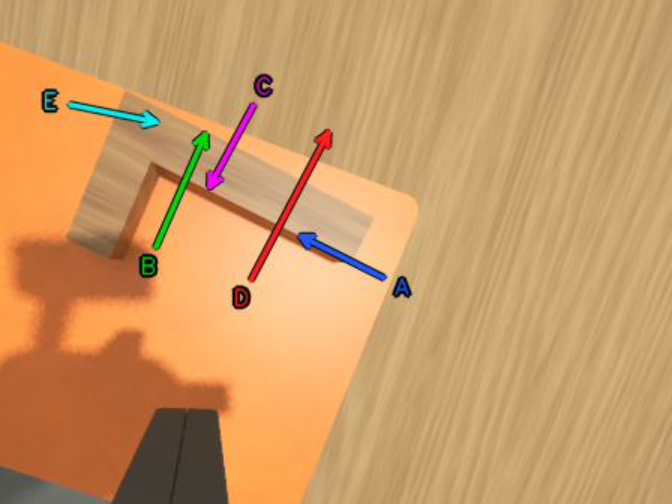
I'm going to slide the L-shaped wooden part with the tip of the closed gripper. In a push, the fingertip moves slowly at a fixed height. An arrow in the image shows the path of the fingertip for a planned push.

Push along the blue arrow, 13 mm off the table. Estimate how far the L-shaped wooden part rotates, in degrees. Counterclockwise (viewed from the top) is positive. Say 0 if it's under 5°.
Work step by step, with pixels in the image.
The push goes from (383, 277) to (300, 236).
In the image, it goes mostly left.
The center of mass is at (206, 189).
The push's line passes through the center of mass.
Pushing left, through the center of mass, slides it with almost no turn.
Answer: 0
